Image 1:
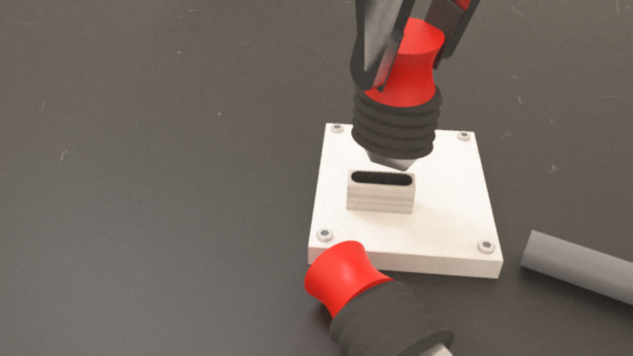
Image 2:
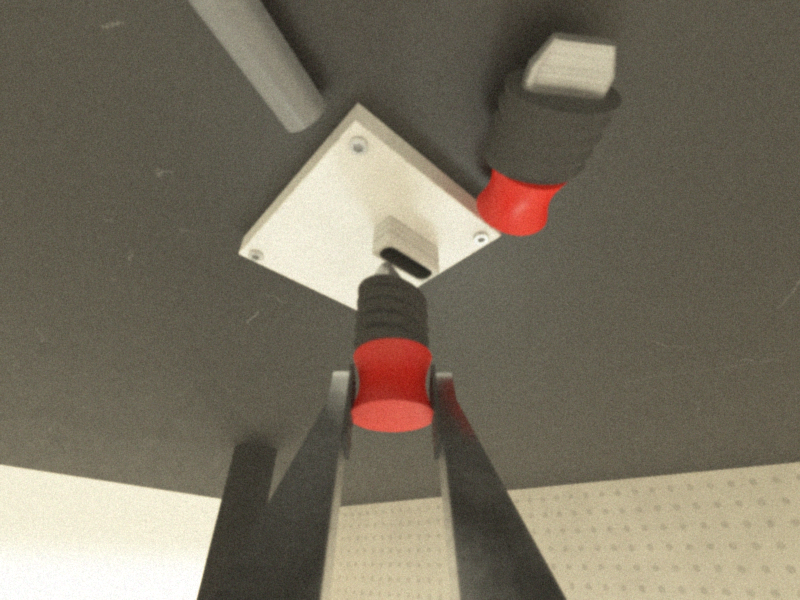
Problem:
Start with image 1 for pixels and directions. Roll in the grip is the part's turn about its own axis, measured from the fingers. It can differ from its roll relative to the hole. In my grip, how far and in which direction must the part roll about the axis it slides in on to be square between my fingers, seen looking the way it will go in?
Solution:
29° clockwise
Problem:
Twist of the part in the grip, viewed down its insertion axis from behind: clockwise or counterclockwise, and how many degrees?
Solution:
Counterclockwise 29°
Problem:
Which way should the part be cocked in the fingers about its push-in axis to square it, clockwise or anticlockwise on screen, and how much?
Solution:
clockwise, 29°
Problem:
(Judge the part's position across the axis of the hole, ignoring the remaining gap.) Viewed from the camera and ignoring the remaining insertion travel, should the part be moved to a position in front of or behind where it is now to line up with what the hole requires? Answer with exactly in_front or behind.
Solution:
in_front
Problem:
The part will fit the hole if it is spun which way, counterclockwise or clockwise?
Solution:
counterclockwise
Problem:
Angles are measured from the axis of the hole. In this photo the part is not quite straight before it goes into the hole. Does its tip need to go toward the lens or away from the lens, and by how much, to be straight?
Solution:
Toward the lens, 3°
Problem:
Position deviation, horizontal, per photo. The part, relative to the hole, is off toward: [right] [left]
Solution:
Right
